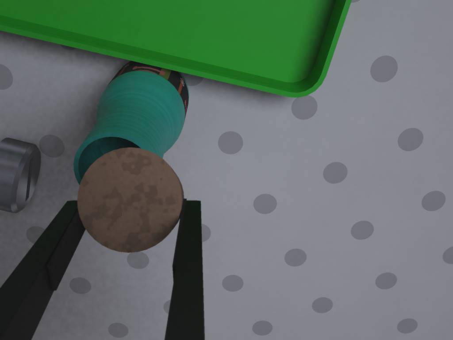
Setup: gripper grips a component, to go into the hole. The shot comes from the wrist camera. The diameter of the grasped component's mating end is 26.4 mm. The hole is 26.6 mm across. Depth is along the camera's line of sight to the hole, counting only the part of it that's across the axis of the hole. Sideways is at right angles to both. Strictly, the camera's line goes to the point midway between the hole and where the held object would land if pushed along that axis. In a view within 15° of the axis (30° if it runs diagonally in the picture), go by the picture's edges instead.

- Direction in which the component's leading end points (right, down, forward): [0.01, 0.07, 1.00]
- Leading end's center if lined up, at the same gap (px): (103,196)
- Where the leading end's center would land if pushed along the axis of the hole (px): (155,174)
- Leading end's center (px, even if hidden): (148,199)

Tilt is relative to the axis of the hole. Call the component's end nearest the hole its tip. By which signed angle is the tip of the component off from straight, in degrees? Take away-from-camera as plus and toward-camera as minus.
+28.4°

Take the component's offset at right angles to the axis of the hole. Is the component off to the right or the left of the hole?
It's off to the right.
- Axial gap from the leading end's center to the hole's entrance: 18.0 mm
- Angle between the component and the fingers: 30.3 degrees

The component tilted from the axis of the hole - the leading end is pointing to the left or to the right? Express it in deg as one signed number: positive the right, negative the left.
12.1
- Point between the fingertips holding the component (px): (136,209)
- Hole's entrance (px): (115,170)
